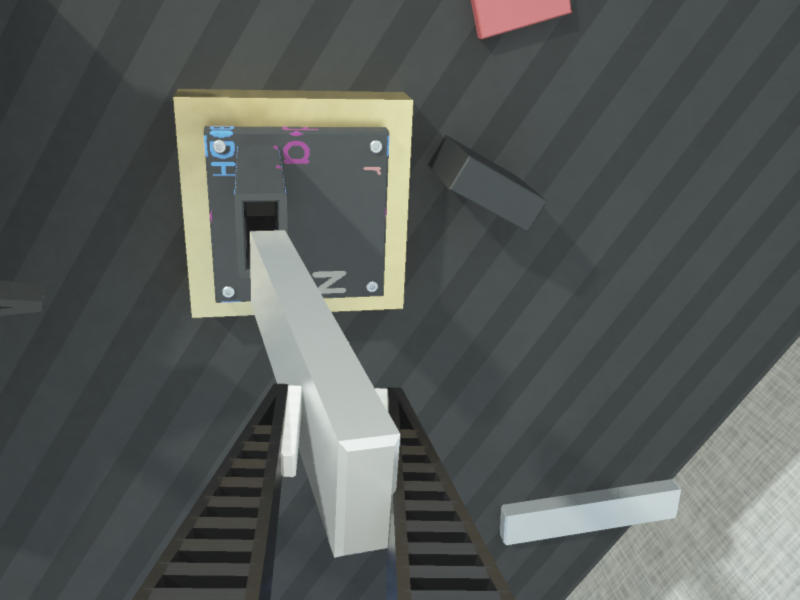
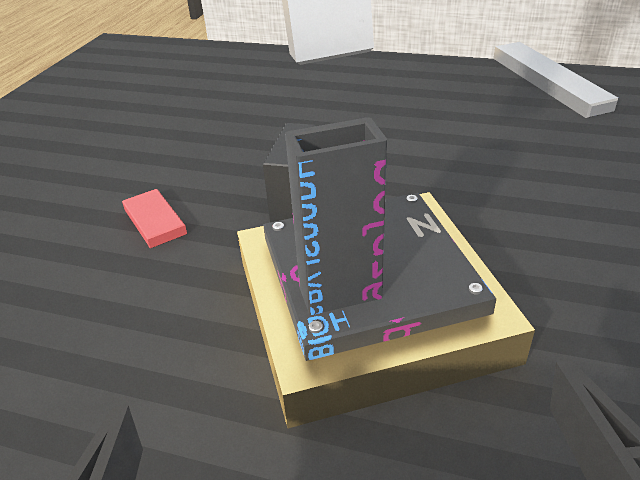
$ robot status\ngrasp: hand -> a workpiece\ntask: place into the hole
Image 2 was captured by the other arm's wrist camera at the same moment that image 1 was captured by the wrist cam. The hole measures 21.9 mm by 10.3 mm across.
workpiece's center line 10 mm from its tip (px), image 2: (327, 16)
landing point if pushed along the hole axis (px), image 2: (334, 134)
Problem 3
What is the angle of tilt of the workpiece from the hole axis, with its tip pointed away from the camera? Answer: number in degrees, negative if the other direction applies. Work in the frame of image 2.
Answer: -6
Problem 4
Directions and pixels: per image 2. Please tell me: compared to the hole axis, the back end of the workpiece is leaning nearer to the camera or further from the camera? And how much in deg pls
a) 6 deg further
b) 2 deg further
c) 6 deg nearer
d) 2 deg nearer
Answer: a
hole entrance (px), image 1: (262, 236)
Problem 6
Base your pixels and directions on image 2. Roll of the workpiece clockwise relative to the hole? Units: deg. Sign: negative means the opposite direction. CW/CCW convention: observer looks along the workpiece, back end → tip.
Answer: 2
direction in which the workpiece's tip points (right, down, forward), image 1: [-0.31, -0.37, 0.88]
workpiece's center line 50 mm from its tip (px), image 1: (300, 342)
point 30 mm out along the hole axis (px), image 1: (264, 274)
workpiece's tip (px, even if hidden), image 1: (267, 266)
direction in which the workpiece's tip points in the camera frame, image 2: [0.12, 0.83, 0.54]
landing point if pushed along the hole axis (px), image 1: (265, 236)
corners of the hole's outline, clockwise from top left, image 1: (243, 202), (278, 201), (280, 269), (246, 270)
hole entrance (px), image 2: (335, 136)
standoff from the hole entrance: 24.0 mm
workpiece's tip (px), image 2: (331, 55)
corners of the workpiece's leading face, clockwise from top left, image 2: (295, 58), (361, 45), (368, 51), (300, 64)
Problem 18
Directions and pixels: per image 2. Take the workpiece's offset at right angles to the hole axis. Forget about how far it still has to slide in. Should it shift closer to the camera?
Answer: Yes
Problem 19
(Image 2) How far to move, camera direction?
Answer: 0.9 mm toward the camera.
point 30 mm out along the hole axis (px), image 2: (331, 33)
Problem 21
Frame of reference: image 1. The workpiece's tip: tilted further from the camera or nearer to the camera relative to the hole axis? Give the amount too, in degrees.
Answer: further, 2 deg
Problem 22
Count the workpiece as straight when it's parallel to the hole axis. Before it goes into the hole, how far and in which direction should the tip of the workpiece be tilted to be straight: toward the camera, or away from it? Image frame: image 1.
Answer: 2° toward the camera
